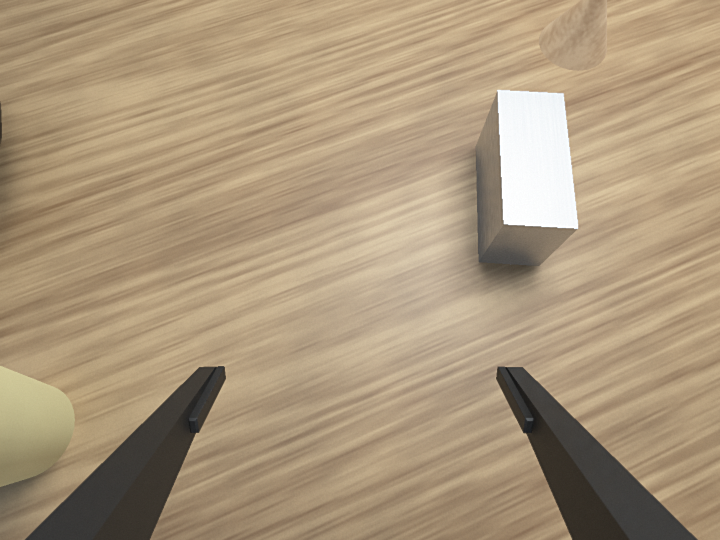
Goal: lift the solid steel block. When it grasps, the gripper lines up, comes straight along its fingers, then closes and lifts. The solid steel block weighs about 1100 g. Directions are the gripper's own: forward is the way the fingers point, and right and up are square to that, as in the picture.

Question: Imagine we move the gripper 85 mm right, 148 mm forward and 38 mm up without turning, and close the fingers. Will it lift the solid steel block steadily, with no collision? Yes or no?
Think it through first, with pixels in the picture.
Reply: Open fingertips: (438, 175) and (577, 175)
Their height above the table: 18 mm
Way in: clear.
The fingers overlap it by 43 mm from their tips.
Width at the pads: 35 mm
Once gripped, the pads press on it head-on.
Weight: about 1100 g
Center of mass: (519, 181)
The pads can hold that.
Answer: Yes
